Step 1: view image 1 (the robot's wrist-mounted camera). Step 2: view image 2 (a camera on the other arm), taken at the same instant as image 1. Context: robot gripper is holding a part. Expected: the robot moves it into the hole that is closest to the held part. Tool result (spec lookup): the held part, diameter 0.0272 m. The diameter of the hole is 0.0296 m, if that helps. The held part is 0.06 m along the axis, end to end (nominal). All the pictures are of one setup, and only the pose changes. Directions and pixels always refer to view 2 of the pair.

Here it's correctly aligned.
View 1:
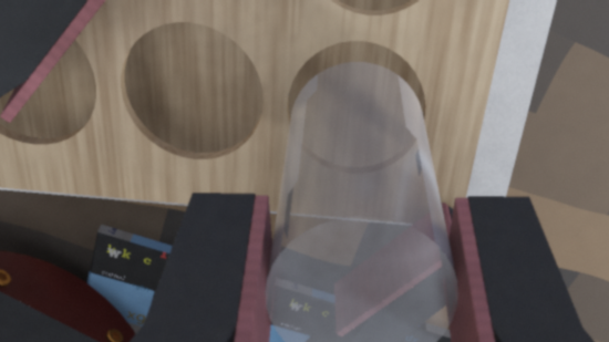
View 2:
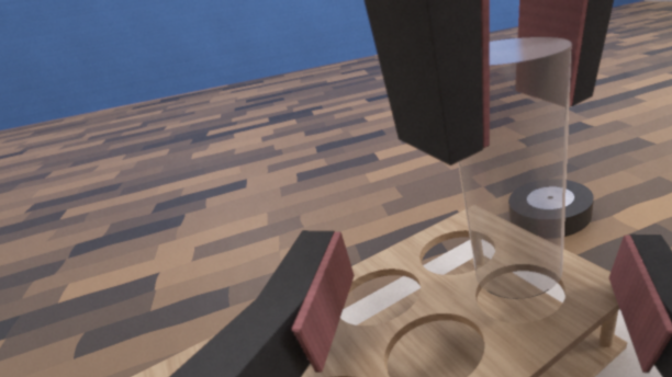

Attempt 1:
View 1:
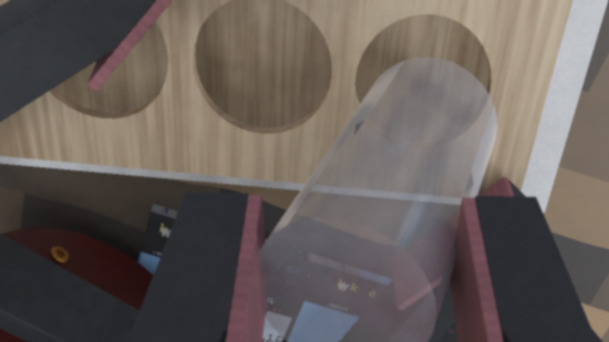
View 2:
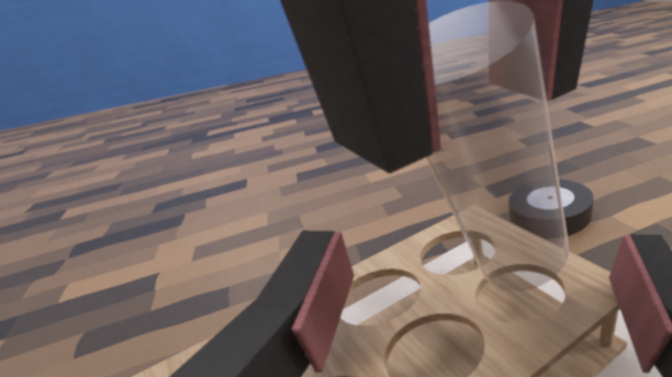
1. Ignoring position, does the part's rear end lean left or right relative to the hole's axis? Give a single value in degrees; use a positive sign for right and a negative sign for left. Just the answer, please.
-10
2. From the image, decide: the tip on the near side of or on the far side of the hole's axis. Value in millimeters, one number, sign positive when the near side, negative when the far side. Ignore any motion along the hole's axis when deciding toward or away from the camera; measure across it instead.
1
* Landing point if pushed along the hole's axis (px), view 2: [525, 293]

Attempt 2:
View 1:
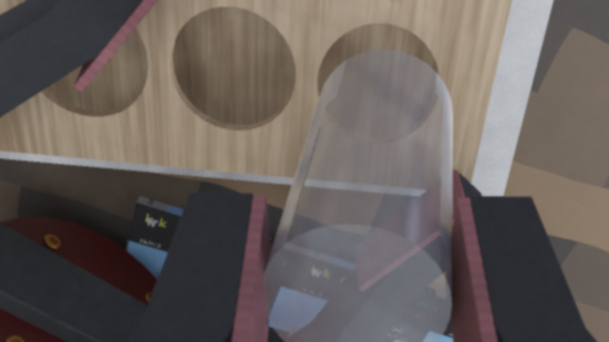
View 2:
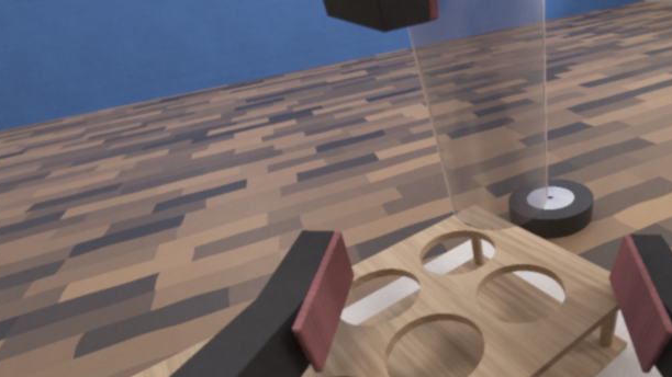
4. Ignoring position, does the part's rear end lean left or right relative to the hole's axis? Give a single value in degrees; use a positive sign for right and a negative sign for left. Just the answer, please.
-2
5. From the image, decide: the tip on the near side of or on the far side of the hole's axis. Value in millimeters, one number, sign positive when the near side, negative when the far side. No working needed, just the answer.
-4
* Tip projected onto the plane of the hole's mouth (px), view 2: [506, 283]

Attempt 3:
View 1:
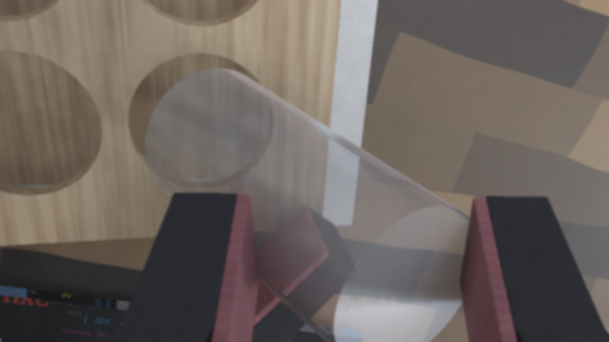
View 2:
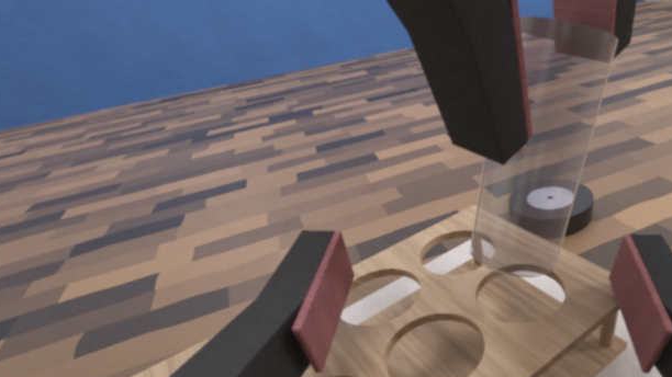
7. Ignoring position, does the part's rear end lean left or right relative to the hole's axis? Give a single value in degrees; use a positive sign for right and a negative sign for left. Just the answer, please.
15
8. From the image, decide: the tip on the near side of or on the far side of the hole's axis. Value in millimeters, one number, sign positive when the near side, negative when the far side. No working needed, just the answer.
-2
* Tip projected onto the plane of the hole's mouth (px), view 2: [514, 287]

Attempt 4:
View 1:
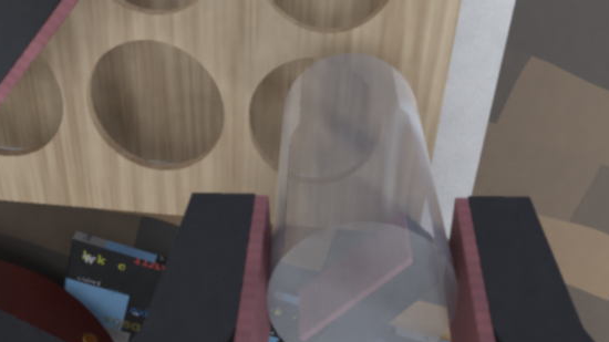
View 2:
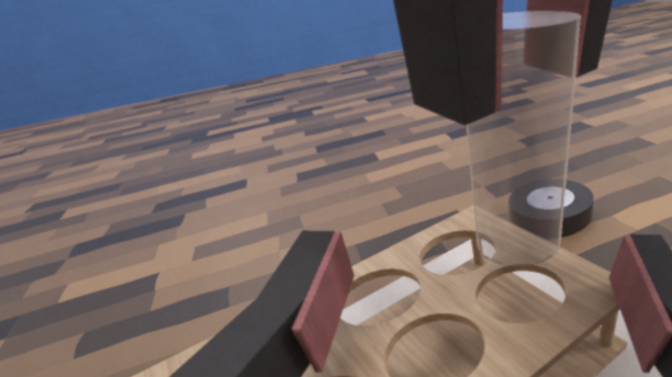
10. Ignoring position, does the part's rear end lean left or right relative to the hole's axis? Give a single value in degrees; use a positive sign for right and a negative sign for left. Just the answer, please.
3
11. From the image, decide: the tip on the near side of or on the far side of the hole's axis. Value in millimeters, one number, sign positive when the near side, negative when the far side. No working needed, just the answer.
-10
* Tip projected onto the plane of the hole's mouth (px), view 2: [520, 271]

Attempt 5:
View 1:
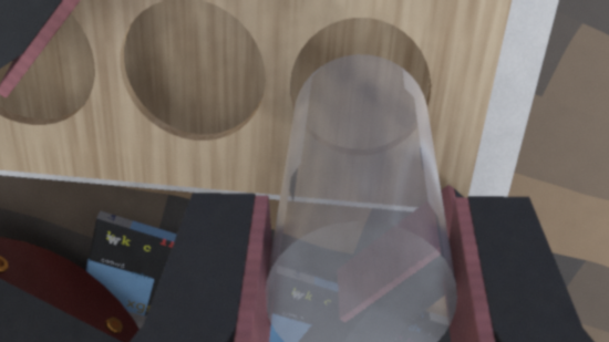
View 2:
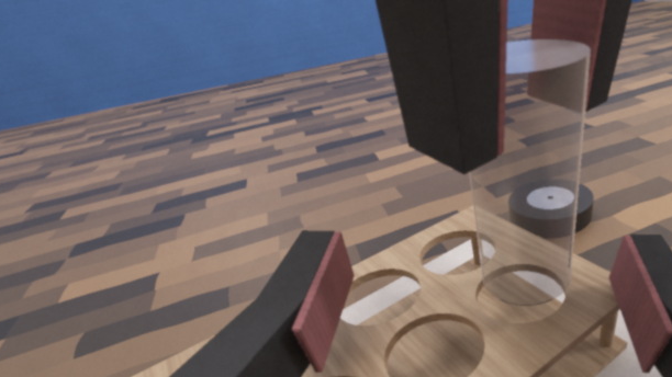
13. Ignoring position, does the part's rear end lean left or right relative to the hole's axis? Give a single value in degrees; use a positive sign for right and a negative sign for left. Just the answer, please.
1
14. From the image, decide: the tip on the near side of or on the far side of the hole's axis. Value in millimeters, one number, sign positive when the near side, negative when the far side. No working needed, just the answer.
2
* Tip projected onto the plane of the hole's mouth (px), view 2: [527, 294]
